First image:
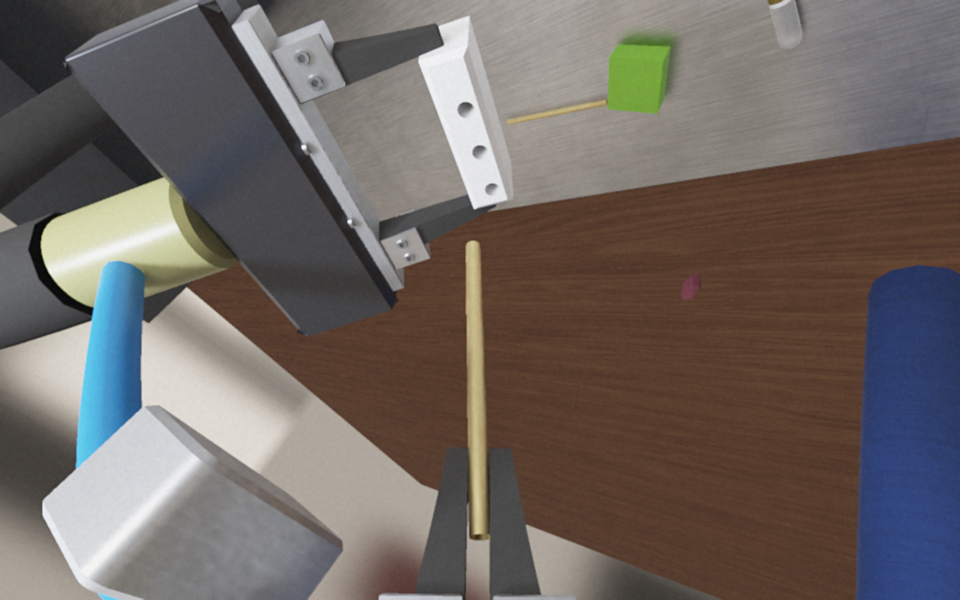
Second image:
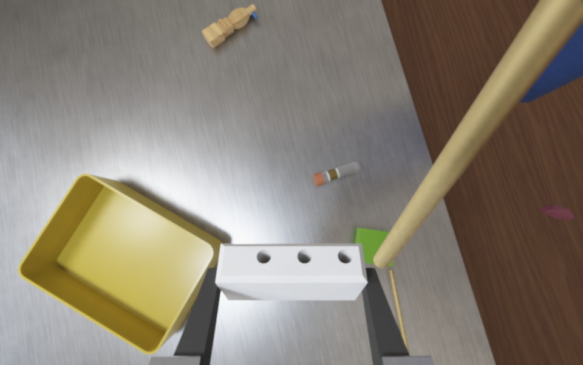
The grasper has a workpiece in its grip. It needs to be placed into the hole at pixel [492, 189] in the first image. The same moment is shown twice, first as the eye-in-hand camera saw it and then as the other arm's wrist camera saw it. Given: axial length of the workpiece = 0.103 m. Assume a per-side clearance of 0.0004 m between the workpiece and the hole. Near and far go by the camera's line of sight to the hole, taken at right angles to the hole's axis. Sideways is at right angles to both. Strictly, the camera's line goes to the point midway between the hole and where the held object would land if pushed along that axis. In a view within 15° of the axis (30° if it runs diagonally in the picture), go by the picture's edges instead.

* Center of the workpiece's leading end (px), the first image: (473, 246)
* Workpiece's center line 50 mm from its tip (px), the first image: (475, 353)
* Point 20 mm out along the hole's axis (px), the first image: (492, 220)
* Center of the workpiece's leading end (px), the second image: (381, 260)
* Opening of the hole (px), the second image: (345, 256)
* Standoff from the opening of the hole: 22 mm
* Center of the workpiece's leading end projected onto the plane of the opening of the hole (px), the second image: (367, 280)
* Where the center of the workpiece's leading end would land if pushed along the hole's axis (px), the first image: (474, 211)
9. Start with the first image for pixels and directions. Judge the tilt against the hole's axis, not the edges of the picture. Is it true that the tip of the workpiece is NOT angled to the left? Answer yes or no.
no
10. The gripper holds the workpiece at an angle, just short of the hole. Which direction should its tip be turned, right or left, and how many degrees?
Right, 2 degrees
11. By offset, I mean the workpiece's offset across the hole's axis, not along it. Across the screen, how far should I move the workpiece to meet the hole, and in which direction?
7 mm to the right
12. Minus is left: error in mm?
-7 mm
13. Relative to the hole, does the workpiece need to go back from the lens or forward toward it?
Forward toward the lens, 10 mm.
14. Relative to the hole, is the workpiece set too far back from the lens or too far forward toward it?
Too far back from the lens, 10 mm.
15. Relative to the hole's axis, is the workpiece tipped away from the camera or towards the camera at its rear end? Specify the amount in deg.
Away, 1°
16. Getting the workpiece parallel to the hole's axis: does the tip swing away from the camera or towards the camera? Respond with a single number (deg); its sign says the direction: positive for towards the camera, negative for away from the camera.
-1
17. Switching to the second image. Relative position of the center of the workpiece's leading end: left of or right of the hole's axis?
Right
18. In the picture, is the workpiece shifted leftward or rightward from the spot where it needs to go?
It's shifted rightward.
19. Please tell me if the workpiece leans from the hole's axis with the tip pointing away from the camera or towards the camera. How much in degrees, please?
Towards, 2°
